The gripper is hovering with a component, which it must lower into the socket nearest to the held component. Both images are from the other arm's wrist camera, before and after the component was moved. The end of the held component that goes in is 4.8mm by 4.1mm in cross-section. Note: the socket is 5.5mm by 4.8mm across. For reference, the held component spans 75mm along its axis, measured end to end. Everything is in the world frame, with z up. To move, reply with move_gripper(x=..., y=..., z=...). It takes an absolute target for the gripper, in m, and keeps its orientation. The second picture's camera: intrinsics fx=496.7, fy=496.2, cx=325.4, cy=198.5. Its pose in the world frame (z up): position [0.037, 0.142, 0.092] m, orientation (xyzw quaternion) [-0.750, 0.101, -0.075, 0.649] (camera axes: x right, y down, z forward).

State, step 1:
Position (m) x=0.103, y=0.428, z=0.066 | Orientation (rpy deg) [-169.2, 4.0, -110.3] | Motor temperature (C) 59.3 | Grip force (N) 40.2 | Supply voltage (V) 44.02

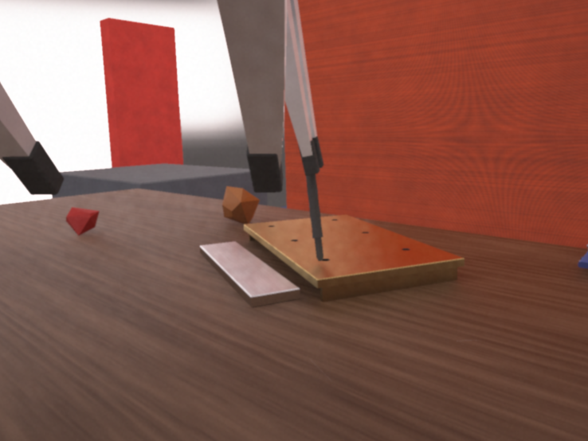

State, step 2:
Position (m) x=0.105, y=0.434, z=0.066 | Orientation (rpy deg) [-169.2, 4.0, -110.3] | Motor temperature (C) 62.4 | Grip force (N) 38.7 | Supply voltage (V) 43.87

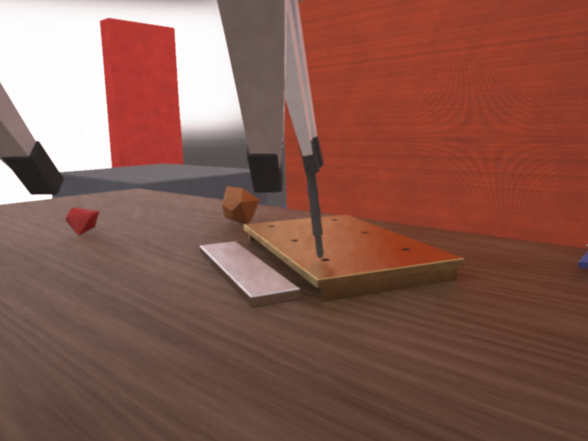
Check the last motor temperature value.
62.4 C
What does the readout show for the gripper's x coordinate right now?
0.105 m
